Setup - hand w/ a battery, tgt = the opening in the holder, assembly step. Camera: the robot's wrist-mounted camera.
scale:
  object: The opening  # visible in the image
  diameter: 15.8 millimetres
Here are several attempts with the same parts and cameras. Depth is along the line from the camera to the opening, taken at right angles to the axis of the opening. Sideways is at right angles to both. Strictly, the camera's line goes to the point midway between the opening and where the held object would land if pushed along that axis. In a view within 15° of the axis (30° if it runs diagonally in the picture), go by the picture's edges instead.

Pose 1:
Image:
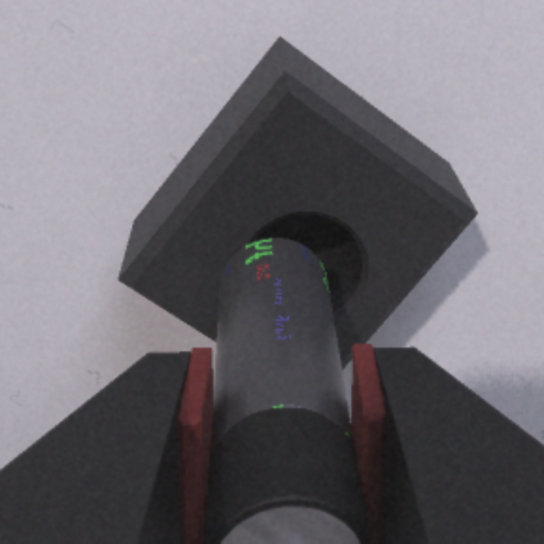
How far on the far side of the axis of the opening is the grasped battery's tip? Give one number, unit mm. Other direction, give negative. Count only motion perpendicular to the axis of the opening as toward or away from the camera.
1.2
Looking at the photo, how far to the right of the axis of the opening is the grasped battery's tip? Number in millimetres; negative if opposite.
-4.3

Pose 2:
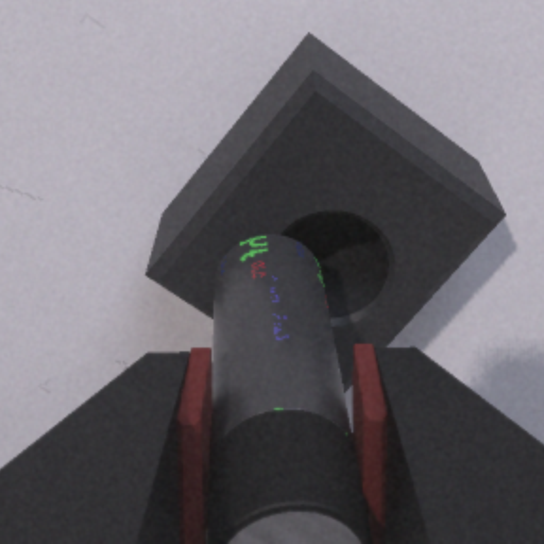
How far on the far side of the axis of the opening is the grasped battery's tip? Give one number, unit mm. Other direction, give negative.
0.9
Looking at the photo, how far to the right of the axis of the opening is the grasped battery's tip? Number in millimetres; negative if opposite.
-8.4

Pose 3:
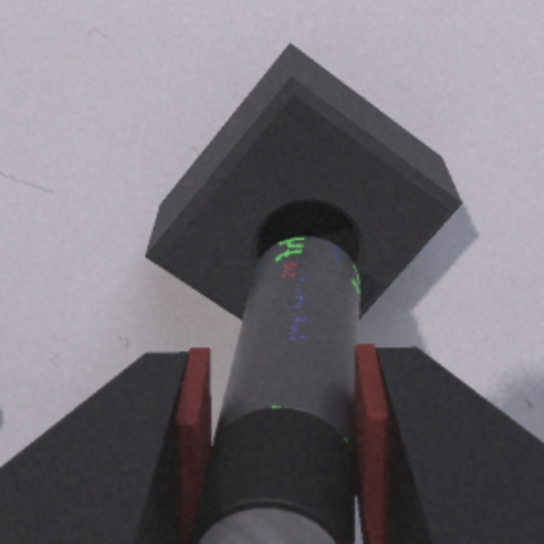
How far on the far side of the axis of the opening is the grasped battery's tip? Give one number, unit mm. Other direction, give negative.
-4.3
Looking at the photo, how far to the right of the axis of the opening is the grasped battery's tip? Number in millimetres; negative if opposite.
-0.5

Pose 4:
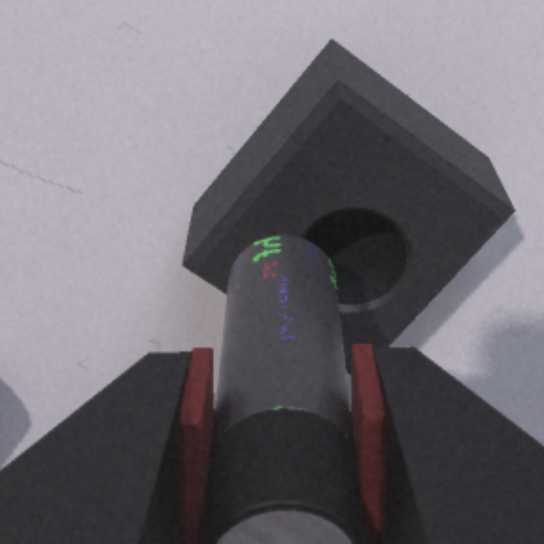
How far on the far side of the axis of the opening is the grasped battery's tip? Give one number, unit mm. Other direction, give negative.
-3.7
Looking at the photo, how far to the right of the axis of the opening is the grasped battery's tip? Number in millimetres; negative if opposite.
-10.0

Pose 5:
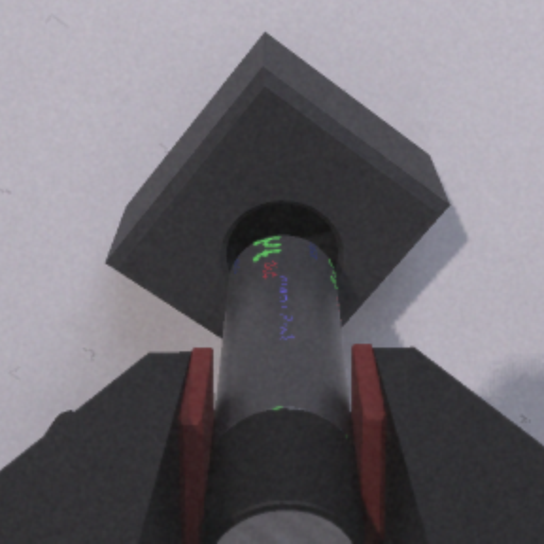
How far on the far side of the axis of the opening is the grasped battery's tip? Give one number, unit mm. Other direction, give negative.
0.0
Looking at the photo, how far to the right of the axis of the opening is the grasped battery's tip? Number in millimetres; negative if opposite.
0.0

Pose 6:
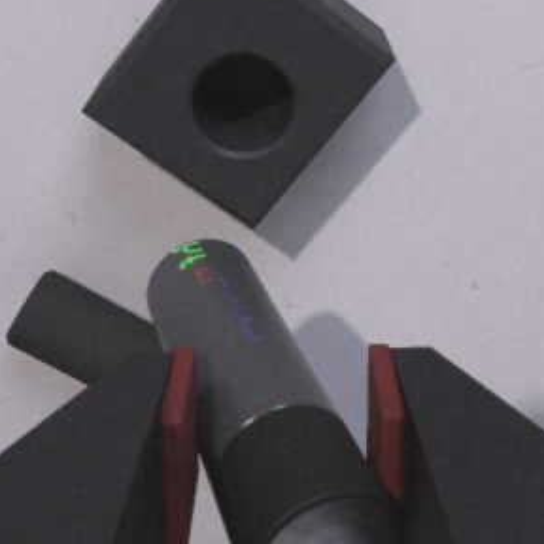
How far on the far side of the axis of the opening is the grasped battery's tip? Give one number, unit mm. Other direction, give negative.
16.4
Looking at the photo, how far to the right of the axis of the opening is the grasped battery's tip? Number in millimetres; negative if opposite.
-2.2

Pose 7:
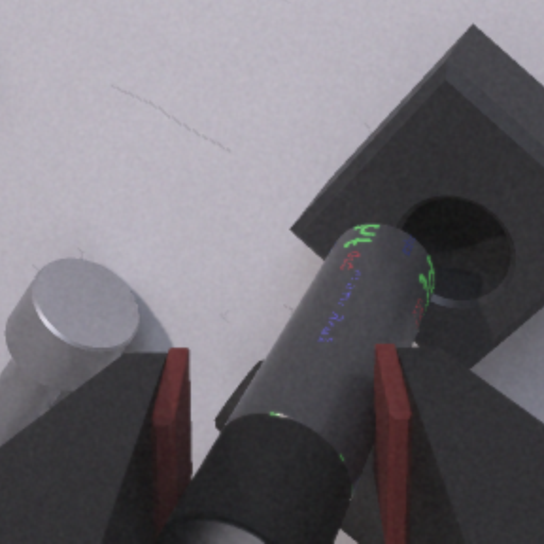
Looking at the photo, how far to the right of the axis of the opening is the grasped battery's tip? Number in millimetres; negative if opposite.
-7.5

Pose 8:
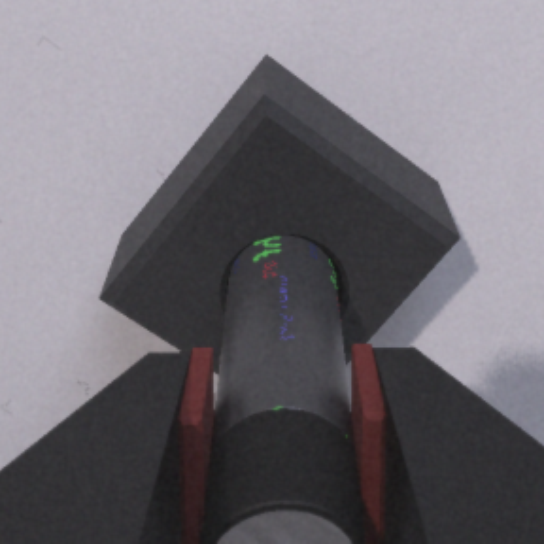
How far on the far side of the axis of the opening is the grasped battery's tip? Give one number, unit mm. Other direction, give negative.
-1.7
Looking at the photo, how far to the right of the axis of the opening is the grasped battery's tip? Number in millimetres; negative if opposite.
-0.3
